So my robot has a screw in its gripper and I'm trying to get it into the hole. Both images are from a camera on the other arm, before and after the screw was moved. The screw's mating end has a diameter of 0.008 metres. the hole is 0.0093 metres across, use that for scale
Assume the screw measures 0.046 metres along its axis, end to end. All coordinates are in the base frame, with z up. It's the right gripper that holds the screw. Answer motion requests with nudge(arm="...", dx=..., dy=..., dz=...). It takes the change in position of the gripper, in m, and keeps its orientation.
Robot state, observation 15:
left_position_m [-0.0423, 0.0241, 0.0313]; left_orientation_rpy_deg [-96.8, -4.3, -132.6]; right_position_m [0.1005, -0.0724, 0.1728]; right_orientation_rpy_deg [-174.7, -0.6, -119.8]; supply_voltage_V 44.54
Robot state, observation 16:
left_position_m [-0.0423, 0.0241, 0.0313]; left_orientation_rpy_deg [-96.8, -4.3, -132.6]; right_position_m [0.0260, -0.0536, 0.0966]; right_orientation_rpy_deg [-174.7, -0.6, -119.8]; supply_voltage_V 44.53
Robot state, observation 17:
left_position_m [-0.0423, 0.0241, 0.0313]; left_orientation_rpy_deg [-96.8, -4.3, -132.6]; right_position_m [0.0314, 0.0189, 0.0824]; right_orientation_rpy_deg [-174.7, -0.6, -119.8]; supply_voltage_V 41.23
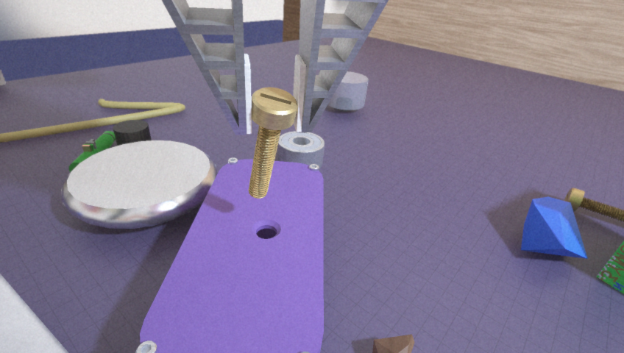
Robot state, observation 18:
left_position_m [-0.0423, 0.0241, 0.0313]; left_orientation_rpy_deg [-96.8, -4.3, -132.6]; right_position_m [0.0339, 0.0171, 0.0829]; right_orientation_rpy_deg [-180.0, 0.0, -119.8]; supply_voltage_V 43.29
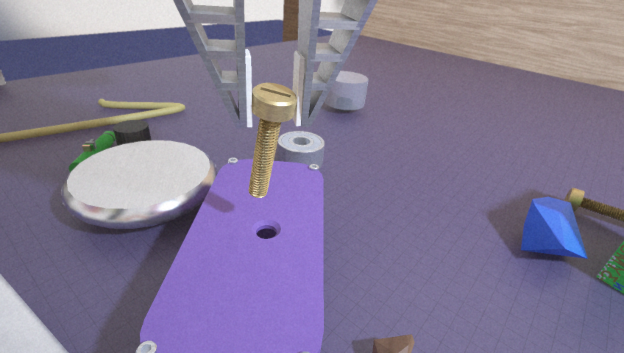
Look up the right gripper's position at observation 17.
[0.0314, 0.0189, 0.0824]
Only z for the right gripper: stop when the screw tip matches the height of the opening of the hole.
nudge(arm="right", dx=0.0000, dy=0.0000, dz=-0.0185)
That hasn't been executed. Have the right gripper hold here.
nudge(arm="right", dx=0.0000, dy=0.0000, dz=0.0000)
